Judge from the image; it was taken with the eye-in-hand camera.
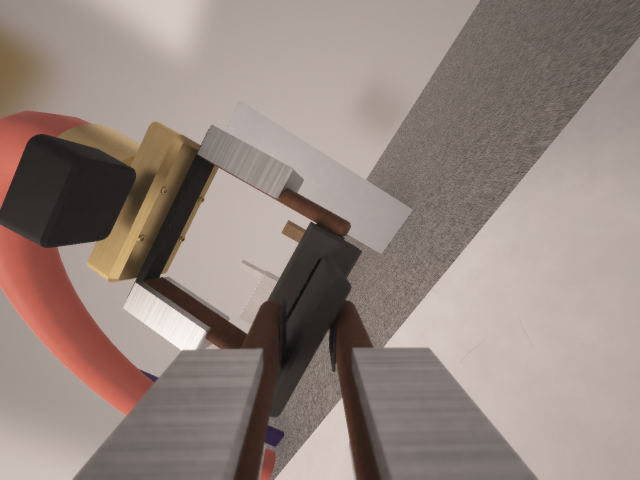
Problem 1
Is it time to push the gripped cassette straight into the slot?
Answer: Not yet. Tilt the gripped cassette's tail end 2.3 degrees away from the viewer, pivoting on its leading end. Move the gripped cassette 1.6 mm to the left and 2.5 mm away from the viewer. Then slide it straight in.
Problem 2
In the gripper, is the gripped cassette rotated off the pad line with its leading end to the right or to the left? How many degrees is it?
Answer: 0.8 degrees left
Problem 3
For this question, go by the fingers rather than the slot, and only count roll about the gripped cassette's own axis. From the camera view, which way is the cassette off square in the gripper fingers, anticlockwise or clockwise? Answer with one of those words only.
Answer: clockwise
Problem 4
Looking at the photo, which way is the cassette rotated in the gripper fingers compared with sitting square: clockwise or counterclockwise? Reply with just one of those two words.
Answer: clockwise
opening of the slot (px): (303, 303)
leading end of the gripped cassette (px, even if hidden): (305, 299)
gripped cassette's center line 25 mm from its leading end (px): (306, 315)
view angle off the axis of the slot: 20.4 degrees
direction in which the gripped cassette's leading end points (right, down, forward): [-0.05, -0.11, 0.99]
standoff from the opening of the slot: 1.2 mm
